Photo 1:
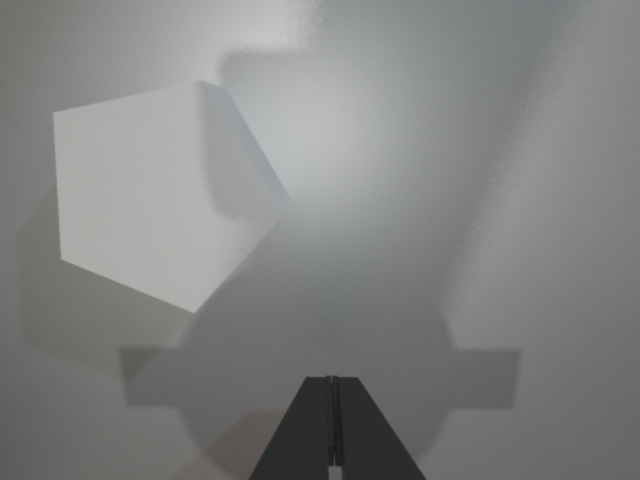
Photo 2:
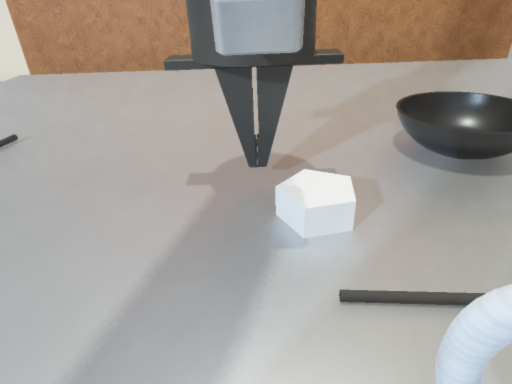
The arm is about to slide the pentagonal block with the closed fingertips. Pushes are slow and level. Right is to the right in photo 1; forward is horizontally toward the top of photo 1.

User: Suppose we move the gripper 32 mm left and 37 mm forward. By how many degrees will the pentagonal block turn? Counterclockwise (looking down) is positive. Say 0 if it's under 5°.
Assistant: -19
